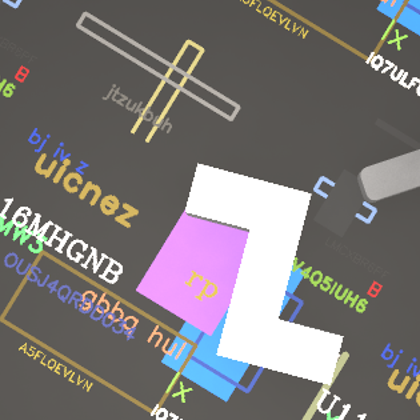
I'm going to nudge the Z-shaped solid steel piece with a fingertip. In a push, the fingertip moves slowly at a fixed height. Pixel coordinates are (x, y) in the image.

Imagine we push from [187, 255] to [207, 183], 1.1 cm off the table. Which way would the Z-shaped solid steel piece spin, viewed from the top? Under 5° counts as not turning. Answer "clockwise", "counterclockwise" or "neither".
clockwise
